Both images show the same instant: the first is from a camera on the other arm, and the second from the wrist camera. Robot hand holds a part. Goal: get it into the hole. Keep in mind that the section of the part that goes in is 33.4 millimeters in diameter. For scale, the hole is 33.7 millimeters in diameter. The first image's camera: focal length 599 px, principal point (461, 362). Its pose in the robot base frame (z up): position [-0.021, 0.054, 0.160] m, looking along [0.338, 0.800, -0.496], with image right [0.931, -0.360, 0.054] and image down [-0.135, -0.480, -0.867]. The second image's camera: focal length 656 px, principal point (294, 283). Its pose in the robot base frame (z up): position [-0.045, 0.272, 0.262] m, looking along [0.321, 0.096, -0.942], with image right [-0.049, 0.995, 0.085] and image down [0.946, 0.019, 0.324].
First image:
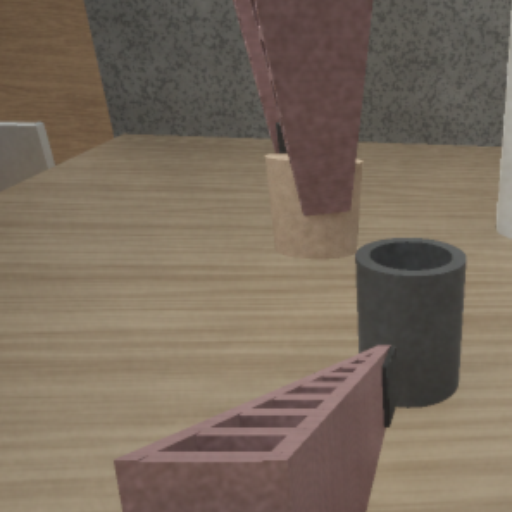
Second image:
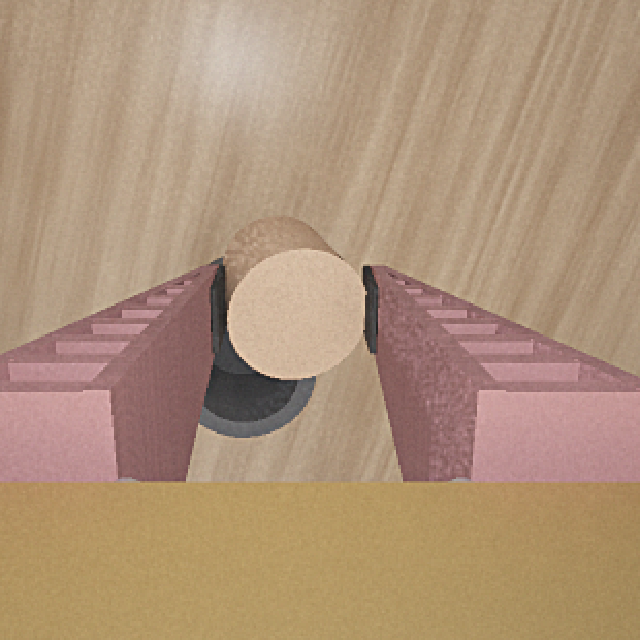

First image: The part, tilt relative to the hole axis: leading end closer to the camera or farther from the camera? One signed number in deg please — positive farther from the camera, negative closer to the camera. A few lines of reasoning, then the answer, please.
If it were straight, the part would be seen about 71° from end-on
It's seen about 78° from end-on
Its back end leans 78 - 71 = 7° farther from the camera, so its leading end points closer to the camera
So: -7
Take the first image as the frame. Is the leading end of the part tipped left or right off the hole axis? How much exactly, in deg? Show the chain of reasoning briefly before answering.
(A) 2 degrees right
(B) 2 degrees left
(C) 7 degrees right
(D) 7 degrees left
Leading end at (316, 250)
10 mm back along its center line: (316, 224)
If it were straight, that would be at (315, 225)
The difference has a component of 0.9 px right
At about 2.65 px/mm, that's 0.9 / 2.65 = 0.3 mm
Its back end leans asin(0.3 / 10) = 2° that way, so its leading end points left
So: B
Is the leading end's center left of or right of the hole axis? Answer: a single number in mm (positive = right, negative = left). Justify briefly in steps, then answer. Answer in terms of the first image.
Leading end at (316, 250), hole at (411, 255)
Gap along the axis ≈ 2.2 mm
Pushed straight in, it lands at (317, 255)
Its miss has a component of 94.3 px left
Scale that way ≈ 2.53 px/mm
Offset = 94.3 / 2.53 = 37.3 mm
So: -37.3
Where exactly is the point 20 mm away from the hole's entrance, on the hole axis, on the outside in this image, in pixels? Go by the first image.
(412, 206)
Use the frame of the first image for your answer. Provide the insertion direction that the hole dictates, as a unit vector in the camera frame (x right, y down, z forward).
[-0.05, 0.87, 0.50]
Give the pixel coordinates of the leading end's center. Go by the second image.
(275, 266)
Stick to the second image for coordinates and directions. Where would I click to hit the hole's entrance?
(245, 375)
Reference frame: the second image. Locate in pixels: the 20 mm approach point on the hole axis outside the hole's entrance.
(246, 407)
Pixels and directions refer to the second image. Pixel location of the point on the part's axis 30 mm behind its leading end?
(295, 309)
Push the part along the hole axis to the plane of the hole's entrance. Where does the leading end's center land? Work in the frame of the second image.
(275, 264)
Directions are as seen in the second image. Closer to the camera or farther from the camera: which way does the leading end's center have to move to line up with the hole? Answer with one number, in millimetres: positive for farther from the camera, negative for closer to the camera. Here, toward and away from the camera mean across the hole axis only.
+35.2
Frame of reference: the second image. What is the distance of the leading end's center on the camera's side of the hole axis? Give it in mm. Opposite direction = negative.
+35.2
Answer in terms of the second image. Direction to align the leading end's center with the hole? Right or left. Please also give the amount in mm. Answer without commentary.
Left, 12.2 mm
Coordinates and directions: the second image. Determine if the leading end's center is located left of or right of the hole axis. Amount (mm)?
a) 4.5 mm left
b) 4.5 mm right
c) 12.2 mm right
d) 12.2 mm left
c
